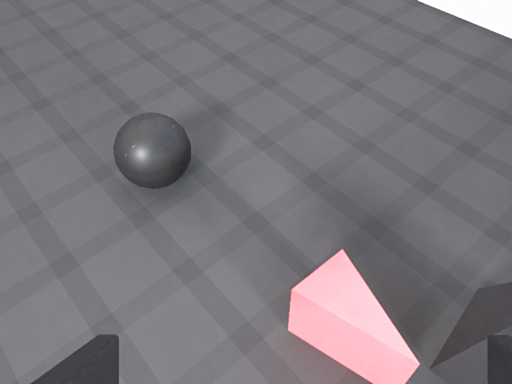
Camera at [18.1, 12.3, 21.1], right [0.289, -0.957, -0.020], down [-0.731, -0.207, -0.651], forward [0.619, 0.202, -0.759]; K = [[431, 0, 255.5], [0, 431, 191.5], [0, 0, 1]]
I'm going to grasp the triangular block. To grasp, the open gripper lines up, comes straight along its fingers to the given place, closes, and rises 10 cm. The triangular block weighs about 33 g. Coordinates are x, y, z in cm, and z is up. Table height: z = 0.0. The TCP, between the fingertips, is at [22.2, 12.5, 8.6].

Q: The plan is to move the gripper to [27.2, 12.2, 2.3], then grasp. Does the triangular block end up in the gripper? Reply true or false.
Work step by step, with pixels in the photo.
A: Open fingertips: [213, 313] and [437, 313]
Their height above the table: 2.3 cm
Way in: clear.
The fingers overlap it by 3.4 cm from their tips.
Width at the pads: 3.7 cm
Once gripped, the pads press on it head-on.
Weight: about 33 g
Center of mass: [341, 318]
The pads can hold that.
Answer: true
